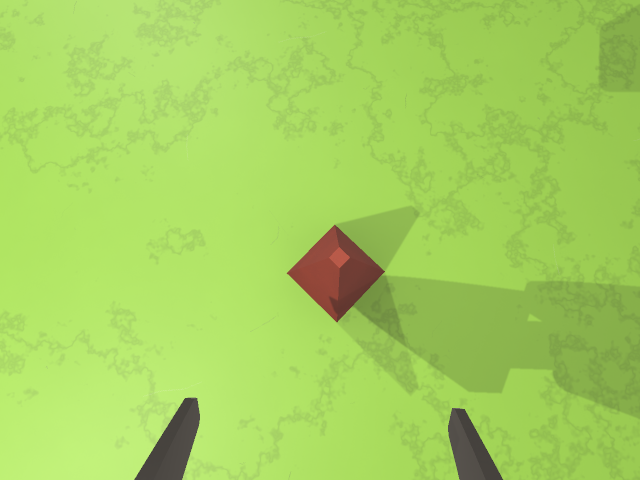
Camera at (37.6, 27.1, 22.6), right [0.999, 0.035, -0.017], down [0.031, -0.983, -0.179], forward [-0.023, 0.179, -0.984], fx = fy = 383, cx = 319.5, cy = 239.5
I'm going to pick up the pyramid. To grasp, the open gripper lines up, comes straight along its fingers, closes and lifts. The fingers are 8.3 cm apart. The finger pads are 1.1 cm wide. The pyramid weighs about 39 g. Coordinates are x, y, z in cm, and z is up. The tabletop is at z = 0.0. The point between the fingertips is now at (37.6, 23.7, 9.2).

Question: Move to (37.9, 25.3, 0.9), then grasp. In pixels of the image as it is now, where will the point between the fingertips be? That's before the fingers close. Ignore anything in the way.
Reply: (330, 342)

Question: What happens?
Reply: The fingers miss it, and close on air.

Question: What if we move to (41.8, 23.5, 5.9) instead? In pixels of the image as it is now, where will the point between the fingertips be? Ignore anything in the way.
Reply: (425, 402)

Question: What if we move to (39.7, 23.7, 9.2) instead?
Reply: (386, 415)

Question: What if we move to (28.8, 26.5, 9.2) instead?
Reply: (75, 317)

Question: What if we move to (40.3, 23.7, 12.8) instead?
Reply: (436, 457)
